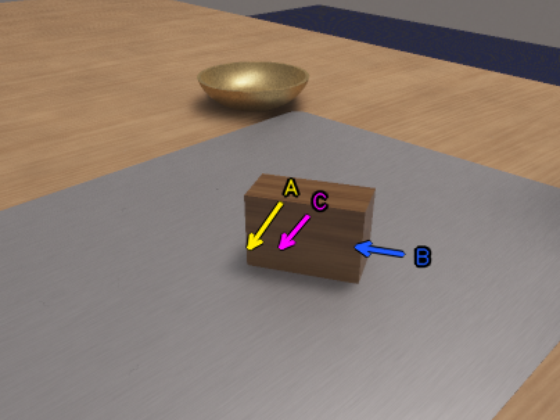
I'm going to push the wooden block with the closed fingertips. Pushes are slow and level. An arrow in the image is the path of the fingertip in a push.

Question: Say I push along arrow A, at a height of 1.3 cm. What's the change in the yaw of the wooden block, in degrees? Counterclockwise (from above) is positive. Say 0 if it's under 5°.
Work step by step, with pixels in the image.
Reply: The push goes from [280, 203] to [249, 247].
In the image, it goes mostly down.
The center of mass is at [309, 227]. Projected to the push's height, it's at [309, 236].
The push's line passes left of the center of mass.
Pushing down, left of the center of mass, turns it counterclockwise.
Answer: 54
